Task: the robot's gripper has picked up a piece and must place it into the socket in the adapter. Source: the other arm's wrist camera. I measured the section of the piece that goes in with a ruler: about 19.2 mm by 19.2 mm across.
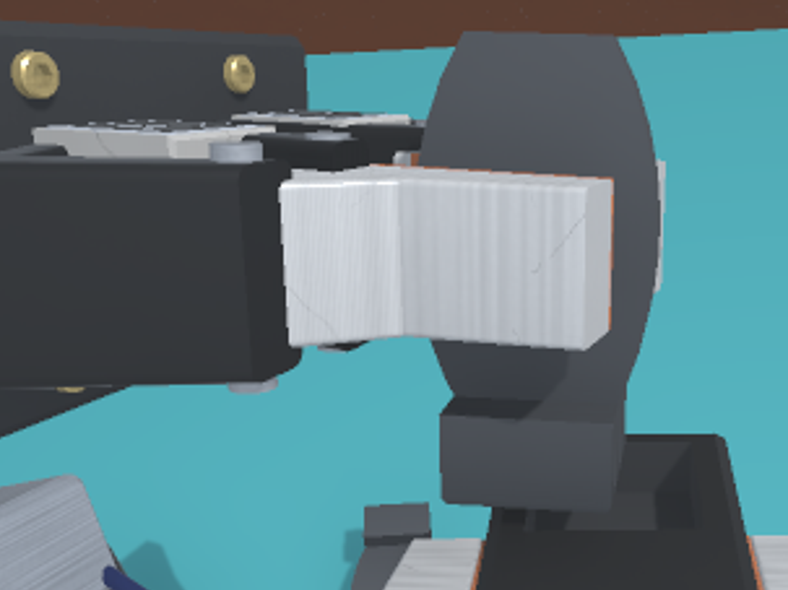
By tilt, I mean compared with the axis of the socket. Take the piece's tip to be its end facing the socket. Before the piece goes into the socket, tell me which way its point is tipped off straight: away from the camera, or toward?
Toward
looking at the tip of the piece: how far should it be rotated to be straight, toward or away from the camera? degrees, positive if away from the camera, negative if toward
+7°
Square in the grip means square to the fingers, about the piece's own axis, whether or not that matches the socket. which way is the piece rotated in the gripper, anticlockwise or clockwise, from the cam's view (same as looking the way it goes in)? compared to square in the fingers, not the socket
anticlockwise
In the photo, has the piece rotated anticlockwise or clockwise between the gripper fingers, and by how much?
It has rotated 12° anticlockwise between the fingers.
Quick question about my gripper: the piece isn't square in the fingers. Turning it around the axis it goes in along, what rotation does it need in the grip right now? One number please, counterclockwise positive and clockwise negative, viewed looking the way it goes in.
-12°
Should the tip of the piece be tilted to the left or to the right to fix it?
The tip should be tilted to the right.
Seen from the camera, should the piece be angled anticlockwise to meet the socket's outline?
Yes
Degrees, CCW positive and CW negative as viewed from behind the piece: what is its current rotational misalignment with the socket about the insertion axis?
-5°
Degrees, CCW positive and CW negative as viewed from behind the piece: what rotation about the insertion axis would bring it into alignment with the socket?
5°
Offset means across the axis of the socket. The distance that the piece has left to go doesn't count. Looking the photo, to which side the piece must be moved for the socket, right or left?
Right
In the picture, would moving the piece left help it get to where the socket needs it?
No
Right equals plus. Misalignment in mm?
-9.1 mm
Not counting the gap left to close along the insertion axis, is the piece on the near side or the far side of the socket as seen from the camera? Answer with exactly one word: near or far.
near
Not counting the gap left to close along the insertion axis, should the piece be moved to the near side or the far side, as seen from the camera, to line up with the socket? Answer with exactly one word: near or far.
far
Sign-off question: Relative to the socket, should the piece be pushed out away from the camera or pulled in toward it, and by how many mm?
Out away from the camera, 1.1 mm
